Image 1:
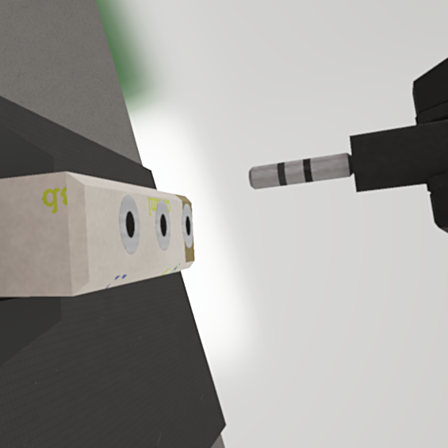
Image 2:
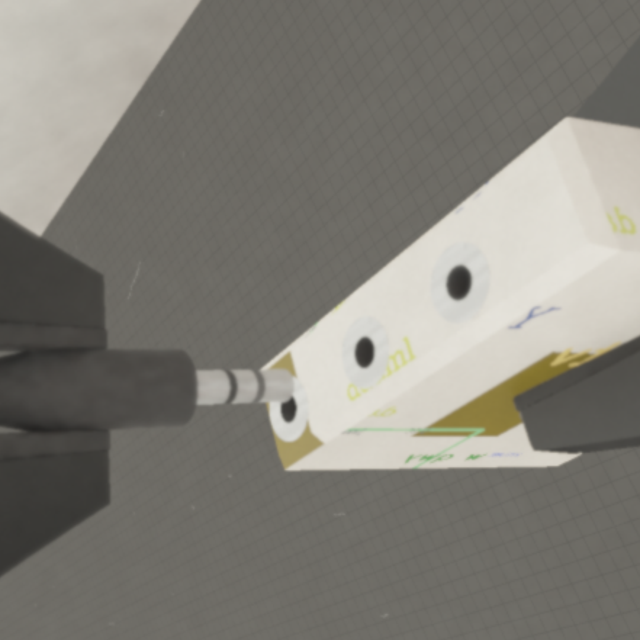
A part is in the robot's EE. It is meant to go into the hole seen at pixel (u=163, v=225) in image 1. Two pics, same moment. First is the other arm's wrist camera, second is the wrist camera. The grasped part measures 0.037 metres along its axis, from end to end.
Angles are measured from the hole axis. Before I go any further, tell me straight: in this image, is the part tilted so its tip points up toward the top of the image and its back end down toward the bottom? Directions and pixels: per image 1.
No

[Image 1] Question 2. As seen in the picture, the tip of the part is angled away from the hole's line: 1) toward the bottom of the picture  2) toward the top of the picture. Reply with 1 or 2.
1

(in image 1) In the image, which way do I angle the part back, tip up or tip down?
Tip up

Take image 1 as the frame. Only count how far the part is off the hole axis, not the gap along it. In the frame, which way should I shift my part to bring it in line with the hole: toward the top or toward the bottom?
bottom

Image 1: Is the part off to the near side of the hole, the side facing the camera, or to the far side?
near

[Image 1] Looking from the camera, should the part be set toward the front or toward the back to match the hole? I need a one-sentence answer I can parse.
It should be set toward the back.
